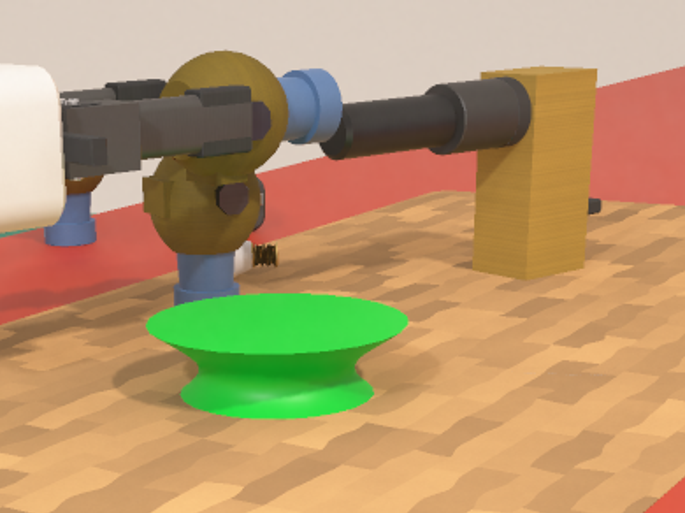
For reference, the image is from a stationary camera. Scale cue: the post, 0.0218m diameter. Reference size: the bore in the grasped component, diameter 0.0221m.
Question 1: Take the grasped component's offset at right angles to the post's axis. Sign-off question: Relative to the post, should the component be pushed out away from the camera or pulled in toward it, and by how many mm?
Out away from the camera, 13 mm
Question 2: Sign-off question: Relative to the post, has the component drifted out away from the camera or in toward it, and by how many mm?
In toward the camera, 13 mm
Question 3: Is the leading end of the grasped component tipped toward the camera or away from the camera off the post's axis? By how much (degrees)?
0 deg
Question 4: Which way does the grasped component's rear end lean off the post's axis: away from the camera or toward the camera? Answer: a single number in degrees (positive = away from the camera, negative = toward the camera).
0
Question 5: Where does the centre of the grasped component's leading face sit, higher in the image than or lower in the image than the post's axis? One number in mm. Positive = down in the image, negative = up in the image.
-11
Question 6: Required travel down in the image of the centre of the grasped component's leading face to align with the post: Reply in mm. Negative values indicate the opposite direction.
+11
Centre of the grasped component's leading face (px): (318, 105)
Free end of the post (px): (331, 133)
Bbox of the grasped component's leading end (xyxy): [295, 68, 342, 142]
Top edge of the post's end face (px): (329, 110)
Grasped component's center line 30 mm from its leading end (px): (258, 112)
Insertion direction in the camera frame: [0.81, -0.23, 0.53]
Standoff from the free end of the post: 16 mm
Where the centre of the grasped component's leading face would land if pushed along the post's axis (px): (350, 102)
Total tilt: 0 deg
